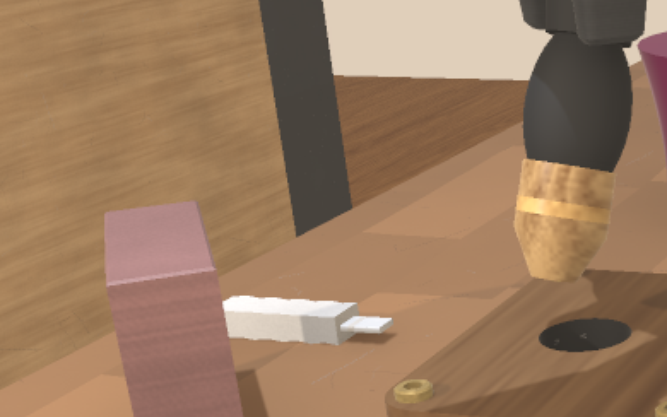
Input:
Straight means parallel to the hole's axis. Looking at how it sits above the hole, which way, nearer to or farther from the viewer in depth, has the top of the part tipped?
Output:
Away from the viewer
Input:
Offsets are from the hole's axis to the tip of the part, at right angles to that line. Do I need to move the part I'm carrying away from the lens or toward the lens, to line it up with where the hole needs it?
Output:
I need to move it toward the lens.
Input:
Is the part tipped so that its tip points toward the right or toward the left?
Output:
Its tip points toward the left.
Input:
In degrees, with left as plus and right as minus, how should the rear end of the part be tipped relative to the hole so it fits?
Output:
+13.1°
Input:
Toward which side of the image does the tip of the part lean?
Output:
Left
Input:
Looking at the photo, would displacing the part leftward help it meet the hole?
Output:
No
